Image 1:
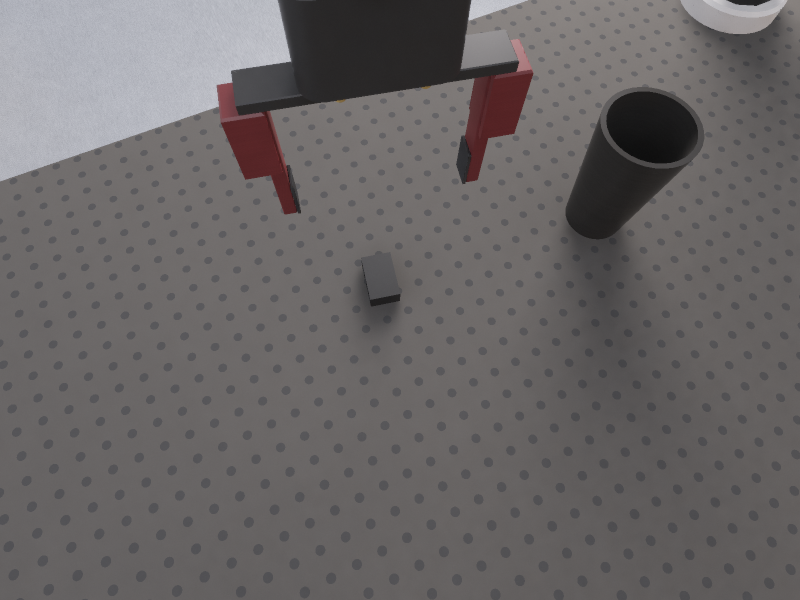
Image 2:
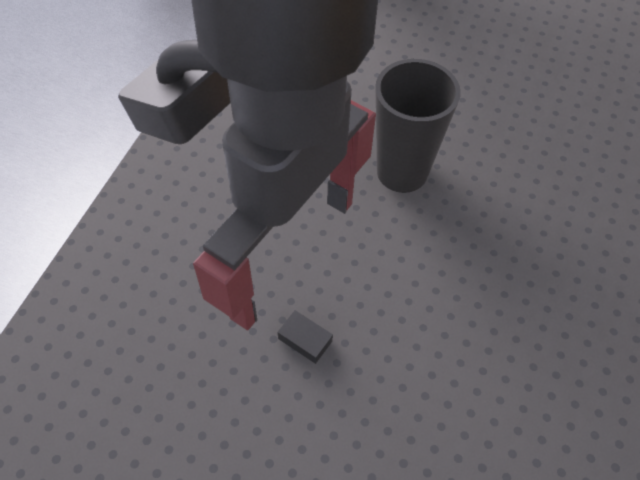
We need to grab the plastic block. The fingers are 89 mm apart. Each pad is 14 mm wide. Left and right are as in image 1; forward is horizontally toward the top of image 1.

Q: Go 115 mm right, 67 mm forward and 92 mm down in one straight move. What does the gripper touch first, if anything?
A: The cup
